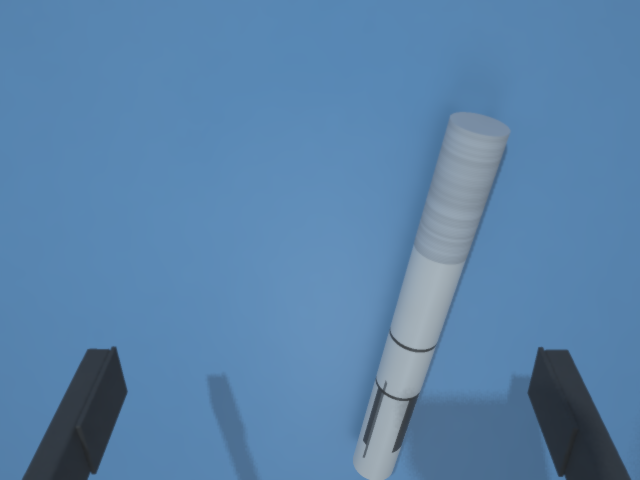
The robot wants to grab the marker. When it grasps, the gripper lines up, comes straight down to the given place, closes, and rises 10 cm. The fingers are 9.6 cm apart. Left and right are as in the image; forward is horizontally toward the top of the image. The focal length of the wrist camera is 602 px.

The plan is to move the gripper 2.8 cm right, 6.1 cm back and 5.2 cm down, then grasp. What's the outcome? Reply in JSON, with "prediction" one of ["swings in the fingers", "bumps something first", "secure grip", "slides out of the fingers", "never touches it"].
{"prediction": "secure grip"}

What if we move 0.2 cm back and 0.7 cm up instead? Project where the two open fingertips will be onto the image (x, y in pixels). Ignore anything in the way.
(114, 399) and (539, 400)

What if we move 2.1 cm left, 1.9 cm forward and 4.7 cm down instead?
(84, 204) and (421, 202)

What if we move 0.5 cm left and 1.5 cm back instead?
(113, 412) and (501, 413)

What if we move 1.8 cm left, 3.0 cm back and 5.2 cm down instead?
(130, 323) and (416, 323)

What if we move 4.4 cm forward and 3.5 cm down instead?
(133, 135) and (525, 132)
